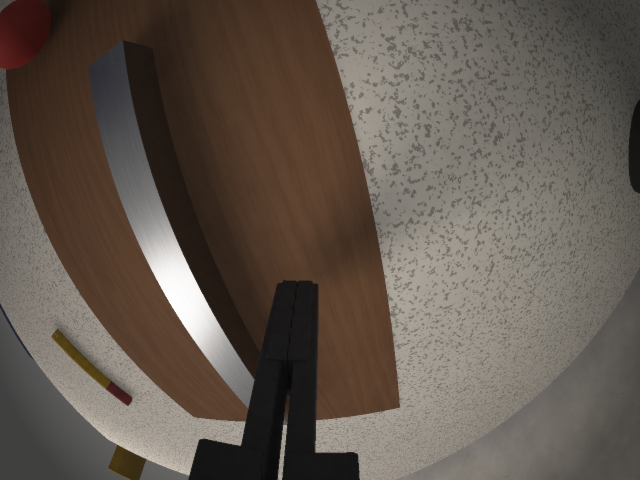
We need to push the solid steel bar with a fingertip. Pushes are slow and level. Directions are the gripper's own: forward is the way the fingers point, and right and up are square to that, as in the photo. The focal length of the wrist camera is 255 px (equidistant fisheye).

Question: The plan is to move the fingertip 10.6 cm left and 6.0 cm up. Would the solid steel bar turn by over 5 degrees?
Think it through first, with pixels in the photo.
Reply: The push goes from (298, 302) to (96, 194).
In the photo, it goes mostly left.
The center of mass is at (204, 304). Projected to the push's height, it's at (200, 311).
The push's line passes above the center of mass.
Pushing left, above the center of mass, turns it counterclockwise.
Answer: Yes

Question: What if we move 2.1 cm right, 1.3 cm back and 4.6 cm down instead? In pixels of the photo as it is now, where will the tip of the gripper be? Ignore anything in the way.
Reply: (338, 375)

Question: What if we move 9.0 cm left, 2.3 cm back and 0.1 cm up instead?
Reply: (126, 314)

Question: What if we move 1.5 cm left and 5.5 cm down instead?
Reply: (279, 364)
